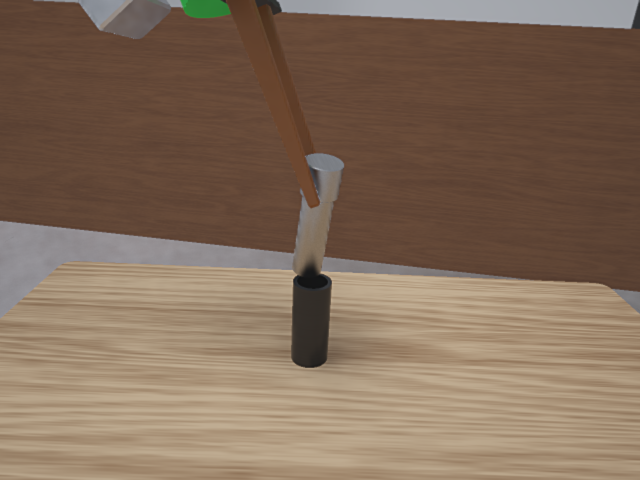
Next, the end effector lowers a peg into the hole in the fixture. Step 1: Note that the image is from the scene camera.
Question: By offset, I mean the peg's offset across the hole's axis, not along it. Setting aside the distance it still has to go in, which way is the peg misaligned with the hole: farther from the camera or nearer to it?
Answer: Farther
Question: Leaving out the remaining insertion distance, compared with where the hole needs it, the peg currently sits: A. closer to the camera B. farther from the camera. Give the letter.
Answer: B
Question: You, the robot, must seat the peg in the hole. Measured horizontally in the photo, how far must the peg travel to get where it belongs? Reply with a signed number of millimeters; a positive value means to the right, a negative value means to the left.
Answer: +4.2 mm
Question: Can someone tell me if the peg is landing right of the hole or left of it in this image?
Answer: It's landing left of it.
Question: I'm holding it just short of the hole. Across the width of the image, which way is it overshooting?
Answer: To the left.
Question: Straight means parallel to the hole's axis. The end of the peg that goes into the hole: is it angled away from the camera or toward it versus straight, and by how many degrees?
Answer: Away from the camera, 10°
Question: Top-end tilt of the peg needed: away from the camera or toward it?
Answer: The top end needs tilting 10° away from the camera.
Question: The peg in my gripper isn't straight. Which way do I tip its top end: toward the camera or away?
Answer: Away from the camera.
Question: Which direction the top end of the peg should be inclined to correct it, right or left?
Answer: It should be inclined to the left.
